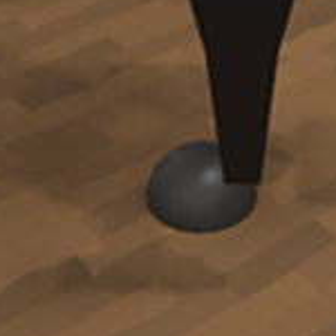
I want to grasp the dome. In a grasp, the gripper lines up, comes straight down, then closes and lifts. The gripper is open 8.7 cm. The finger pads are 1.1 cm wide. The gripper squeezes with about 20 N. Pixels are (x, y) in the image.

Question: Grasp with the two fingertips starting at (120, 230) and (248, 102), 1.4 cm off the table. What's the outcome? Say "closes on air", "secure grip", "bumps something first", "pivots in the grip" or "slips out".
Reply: slips out
